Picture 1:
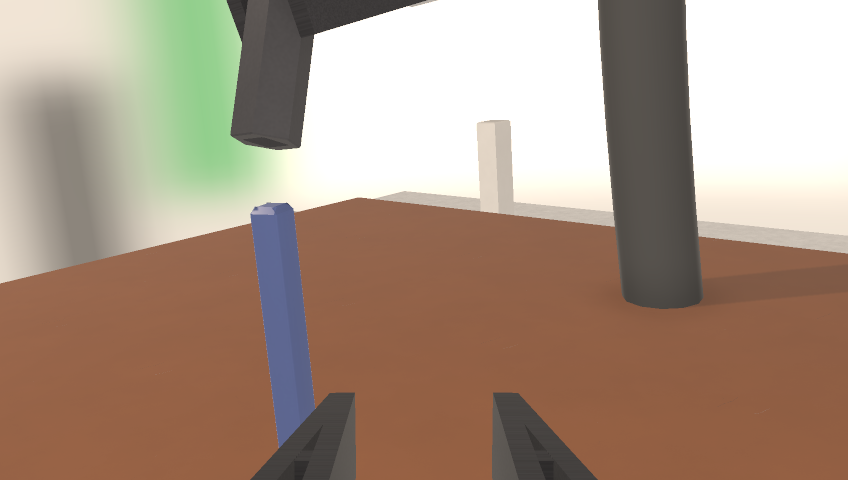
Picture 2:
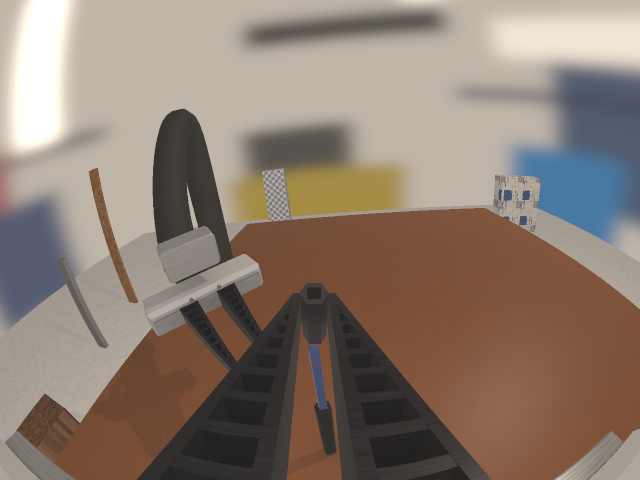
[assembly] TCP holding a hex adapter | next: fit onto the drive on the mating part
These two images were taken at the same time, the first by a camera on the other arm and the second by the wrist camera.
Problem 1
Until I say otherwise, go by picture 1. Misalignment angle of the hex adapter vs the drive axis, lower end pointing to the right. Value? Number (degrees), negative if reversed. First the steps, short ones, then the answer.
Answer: Lower end at (265, 142)
20 mm back along its center line: (278, 44)
If it were straight, that would be at (253, 38)
The difference has a component of 23.9 px to the right
At about 5.18 px/mm, that's 23.9 / 5.18 = 4.6 mm
Its tail end leans asin(4.6 / 20) = 13° that way, so its lower end points to the left
Answer: -13
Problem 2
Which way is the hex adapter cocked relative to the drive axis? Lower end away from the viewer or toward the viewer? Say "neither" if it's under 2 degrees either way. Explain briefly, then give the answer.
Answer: If it were straight, the hex adapter would be seen about 84° from end-on
It's seen about 102° from end-on
Its tail end leans 102 - 84 = 18° away from the viewer, so its lower end points toward the viewer
Answer: Toward
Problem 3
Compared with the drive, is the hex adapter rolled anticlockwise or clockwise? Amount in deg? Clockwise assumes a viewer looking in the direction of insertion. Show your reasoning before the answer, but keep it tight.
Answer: Across its lower end, its midline runs from (240, 134) to (289, 149)
Matched to the drive, that would run from (247, 134) to (283, 149)
So it's rolled about 16° clockwise
Answer: Clockwise, 16 degrees
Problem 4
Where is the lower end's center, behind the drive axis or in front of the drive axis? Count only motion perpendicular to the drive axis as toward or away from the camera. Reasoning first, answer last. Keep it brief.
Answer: Picture 1: lower end at (265, 142), drive at (271, 204)
Picture 2: lower end at (314, 335), drive at (313, 347)
Let g be the gap along the axis, d the offset away from picture 1's camera, and s the offset to the right in picture 1
s ≈ 0.3 mm
In picture 1 it looks 12.4 mm out along the axis: 0.98 g + 0.18 d = 12.4
In picture 2 it looks 1.9 mm across the axis (right is positive): 0.71 d - 0.7 s = 1.9
Solving: g = 12.1 mm, d = 3.0 mm
Answer: Behind
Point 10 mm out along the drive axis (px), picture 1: (265, 154)
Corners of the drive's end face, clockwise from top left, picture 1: (252, 207), (268, 201), (289, 202), (274, 207)
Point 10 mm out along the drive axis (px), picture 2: (311, 335)
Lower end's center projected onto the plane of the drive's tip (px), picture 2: (316, 349)
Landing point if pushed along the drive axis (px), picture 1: (272, 202)
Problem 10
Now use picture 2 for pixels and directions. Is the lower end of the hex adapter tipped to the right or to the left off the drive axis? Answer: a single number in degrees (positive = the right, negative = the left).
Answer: -3
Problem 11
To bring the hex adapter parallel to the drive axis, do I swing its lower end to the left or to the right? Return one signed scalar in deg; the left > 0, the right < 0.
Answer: -3
